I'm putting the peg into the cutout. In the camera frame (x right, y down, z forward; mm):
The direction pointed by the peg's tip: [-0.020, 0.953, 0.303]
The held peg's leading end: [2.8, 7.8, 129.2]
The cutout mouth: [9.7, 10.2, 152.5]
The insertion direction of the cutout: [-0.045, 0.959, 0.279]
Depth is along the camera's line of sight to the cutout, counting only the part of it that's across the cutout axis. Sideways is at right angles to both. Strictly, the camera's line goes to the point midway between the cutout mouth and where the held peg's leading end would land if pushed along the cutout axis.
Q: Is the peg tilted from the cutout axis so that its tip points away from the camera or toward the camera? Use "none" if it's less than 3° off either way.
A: none
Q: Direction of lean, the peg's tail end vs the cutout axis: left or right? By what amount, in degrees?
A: left, 1.3°
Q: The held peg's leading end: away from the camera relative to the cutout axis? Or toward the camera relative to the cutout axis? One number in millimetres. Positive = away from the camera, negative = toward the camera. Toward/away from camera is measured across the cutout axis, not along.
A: -22.1
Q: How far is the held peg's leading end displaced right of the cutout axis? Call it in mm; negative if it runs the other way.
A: -5.9
